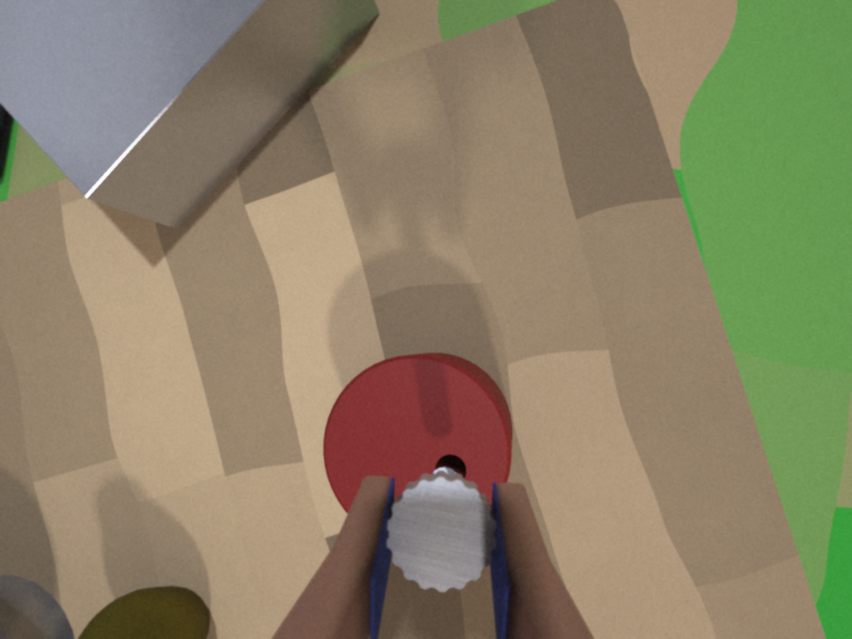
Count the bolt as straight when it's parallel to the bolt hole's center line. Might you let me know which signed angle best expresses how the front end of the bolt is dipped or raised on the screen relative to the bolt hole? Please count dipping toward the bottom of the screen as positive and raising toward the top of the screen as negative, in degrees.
+3°
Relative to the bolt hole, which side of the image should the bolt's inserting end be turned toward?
Right
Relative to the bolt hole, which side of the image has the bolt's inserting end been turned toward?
Left
